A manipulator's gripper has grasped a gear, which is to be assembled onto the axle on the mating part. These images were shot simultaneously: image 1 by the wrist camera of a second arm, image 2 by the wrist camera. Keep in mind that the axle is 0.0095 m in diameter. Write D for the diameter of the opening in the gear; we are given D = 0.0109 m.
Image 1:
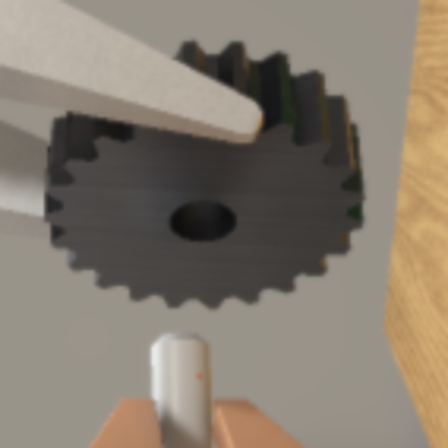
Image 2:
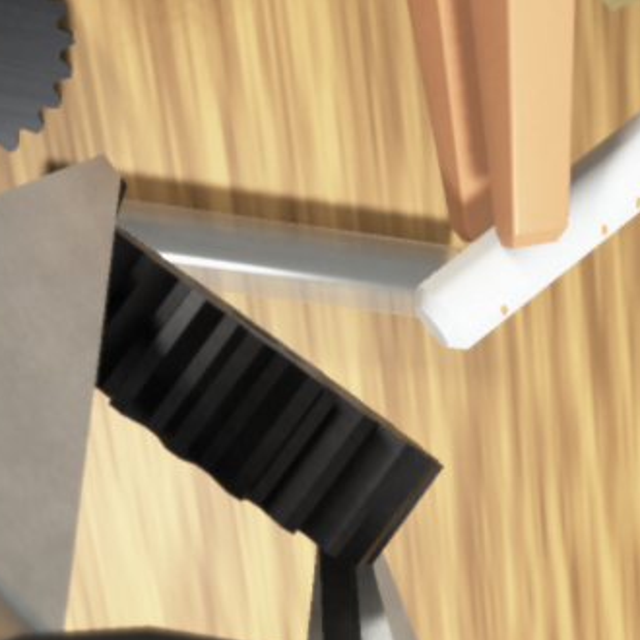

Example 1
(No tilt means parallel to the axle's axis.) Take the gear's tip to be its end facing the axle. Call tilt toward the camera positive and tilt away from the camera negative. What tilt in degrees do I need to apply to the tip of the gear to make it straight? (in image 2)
-7°

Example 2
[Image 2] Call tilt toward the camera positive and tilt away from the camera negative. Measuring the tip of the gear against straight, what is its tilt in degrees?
+7°

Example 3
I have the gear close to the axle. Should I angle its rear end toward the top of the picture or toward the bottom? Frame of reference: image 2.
Top

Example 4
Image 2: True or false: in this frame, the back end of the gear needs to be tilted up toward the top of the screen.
True

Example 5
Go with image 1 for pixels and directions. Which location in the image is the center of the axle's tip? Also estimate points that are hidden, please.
[180, 337]

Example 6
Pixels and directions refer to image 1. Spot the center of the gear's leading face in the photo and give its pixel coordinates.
[202, 221]

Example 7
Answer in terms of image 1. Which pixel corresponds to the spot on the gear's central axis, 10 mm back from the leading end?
[201, 172]

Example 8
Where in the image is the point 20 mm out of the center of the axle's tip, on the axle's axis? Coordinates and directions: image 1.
[178, 221]

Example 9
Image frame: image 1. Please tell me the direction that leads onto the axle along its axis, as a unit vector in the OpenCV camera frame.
[0.00, 0.97, -0.26]

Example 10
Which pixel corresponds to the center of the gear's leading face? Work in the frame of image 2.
[268, 337]

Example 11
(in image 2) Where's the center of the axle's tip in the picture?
[431, 326]

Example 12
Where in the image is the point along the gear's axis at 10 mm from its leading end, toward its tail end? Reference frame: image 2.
[218, 405]

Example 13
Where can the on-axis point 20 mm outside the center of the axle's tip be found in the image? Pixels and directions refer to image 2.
[300, 430]

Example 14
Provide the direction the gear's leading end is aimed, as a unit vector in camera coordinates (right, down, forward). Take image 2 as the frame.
[0.59, -0.81, -0.01]

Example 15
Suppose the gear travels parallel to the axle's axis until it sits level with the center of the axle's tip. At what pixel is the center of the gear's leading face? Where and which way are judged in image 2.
[373, 254]

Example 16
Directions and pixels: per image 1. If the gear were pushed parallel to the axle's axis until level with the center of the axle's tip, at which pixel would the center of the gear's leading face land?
[205, 319]

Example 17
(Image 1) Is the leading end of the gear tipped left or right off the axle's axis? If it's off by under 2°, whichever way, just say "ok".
ok

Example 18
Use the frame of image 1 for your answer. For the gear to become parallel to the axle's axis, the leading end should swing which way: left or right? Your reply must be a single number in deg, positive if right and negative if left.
1
